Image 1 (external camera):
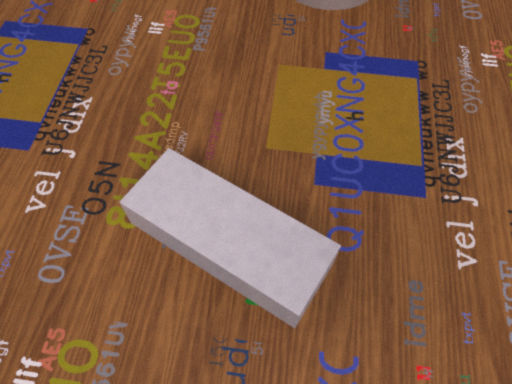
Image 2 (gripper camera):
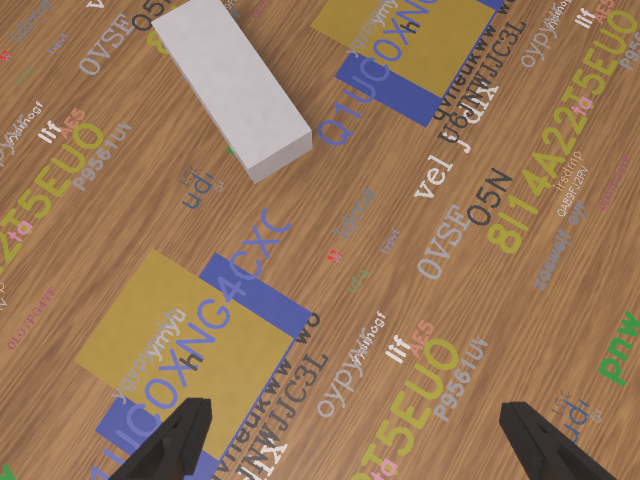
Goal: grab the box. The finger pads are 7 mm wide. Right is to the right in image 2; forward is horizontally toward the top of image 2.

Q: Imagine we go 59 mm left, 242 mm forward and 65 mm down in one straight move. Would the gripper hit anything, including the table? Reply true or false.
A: false
